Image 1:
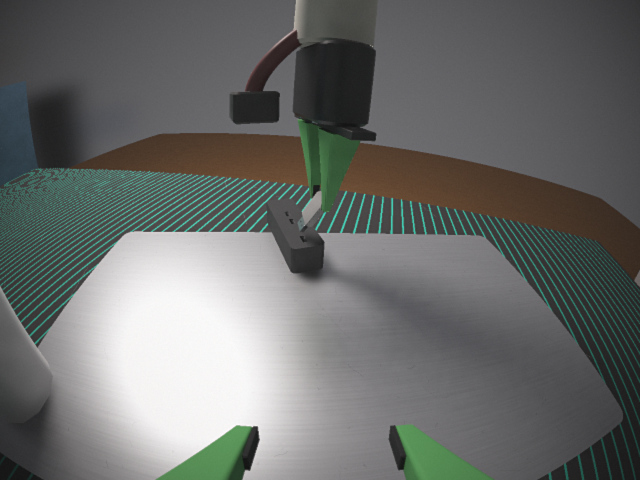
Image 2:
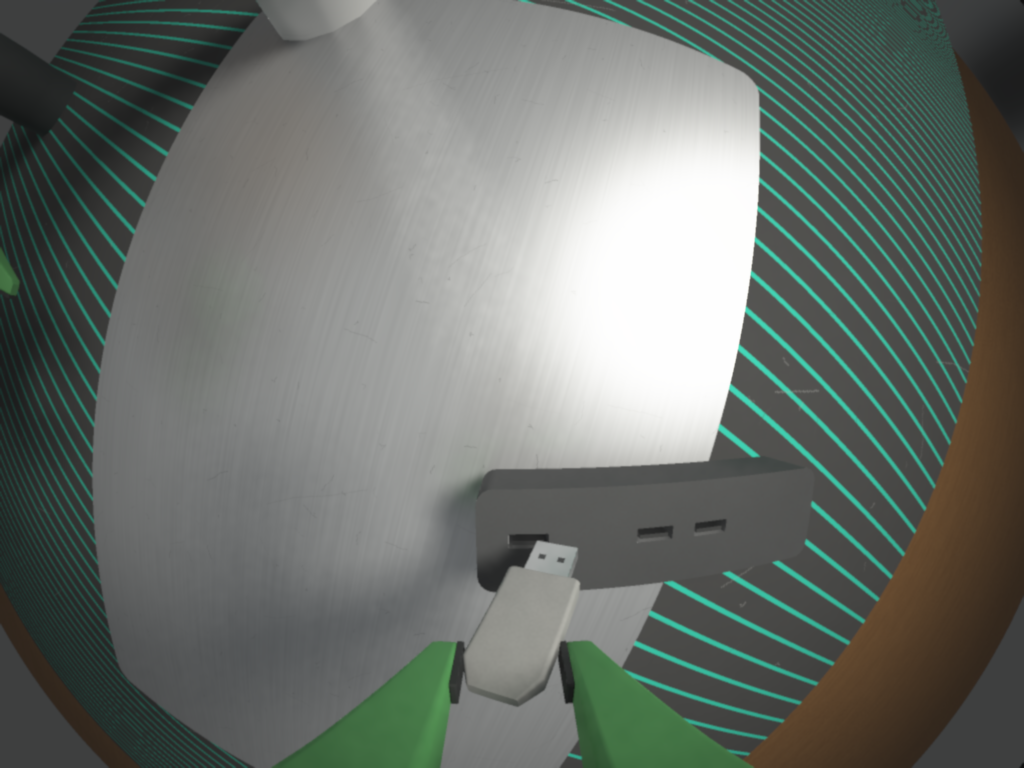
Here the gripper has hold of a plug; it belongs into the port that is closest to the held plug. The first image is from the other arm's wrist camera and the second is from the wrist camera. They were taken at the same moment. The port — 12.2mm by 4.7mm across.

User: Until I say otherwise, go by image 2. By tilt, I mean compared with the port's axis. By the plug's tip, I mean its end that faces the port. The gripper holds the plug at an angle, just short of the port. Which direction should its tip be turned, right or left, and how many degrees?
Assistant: Left, 25 degrees
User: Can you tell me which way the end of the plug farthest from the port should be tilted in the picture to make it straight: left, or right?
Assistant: Right
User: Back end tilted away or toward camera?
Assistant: away
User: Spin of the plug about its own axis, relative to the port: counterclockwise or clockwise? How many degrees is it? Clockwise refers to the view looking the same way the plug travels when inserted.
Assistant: 0 degrees
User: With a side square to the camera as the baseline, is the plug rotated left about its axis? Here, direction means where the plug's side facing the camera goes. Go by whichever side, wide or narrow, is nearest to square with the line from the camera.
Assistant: yes
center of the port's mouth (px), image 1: [303, 238]
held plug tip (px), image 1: [300, 227]
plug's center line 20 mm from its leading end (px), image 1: [310, 214]
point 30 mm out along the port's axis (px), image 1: [304, 211]
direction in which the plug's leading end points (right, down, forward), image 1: [-0.54, 0.61, 0.58]
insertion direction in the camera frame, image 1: [-0.05, 0.86, 0.50]
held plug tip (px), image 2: [557, 549]
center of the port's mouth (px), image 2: [528, 541]
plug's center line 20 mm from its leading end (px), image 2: [534, 604]
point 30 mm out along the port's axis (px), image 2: [533, 588]
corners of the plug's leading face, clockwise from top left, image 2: [536, 539], [578, 547], [578, 558], [537, 550]
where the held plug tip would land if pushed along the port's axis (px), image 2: [554, 537]
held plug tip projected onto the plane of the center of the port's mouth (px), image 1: [300, 235]
